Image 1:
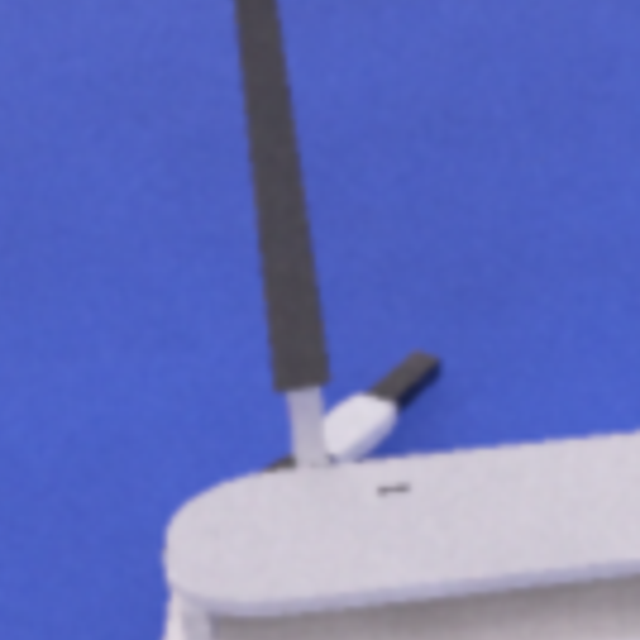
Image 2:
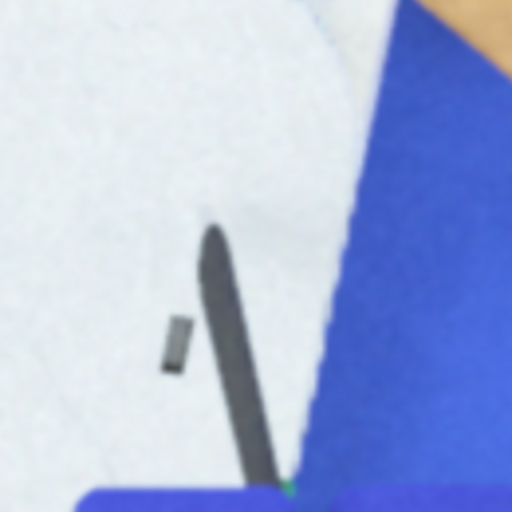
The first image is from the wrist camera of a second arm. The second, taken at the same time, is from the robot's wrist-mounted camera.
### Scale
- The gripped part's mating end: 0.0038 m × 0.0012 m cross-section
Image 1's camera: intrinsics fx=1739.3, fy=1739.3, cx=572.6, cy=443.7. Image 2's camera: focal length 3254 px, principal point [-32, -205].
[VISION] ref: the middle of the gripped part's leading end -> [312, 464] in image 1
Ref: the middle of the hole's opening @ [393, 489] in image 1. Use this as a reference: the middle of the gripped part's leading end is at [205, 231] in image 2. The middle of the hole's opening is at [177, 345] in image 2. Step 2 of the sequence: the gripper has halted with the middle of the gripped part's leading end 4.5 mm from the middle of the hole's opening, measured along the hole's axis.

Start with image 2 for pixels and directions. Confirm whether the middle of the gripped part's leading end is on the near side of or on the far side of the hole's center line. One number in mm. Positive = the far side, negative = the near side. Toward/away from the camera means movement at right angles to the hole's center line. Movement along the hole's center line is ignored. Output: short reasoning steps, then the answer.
Image 2: tip at [205, 231], hole at [177, 345]
Image 1: tip at [312, 464], hole at [393, 489]
Let g be the gap along the axis, d the offset away from image 2's camera, and s the offset to the right in image 2
s ≈ 3.3 mm
In image 2 it looks -7.0 mm out along the axis: 0.32 g + 0.95 d - 0.02 s = -7.0
In image 1 it looks 4.0 mm out along the axis: 0.91 g + 0.16 d + 0.39 s = 4.0
Solving: g = 4.5 mm, d = -8.8 mm
Answer: -8.8
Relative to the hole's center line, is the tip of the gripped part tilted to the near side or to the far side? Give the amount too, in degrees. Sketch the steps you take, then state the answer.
Tip at [205, 231]
30 mm back along its center line: [239, 380]
If it were straight, that would be at [237, 380]
The difference has a component of 0.8 px to the far side
At about 16.92 px/mm, that's 0.8 / 16.92 = 0.0 mm
Its tail end leans asin(0.0 / 30) = 0° that way
Answer: 0°
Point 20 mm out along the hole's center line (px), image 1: [378, 336]
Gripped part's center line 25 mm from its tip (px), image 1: [288, 266]
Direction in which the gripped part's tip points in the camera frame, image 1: [0.05, 0.92, 0.40]
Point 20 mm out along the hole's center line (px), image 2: [193, 448]
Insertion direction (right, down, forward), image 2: [0.01, -0.15, 0.99]
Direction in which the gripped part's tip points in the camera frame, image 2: [0.01, -0.15, 0.99]
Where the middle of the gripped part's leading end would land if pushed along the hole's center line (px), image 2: [201, 212]
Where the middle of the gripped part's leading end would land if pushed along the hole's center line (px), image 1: [316, 498]
